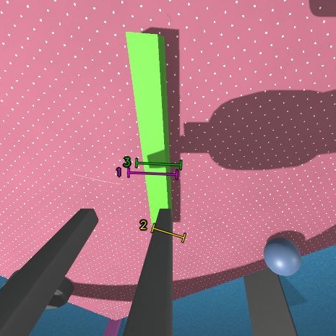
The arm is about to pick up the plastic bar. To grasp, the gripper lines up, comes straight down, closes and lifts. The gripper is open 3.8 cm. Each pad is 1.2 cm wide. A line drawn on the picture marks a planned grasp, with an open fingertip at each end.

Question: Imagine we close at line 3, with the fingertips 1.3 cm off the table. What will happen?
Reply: It's held firmly, and lifts cleanly.
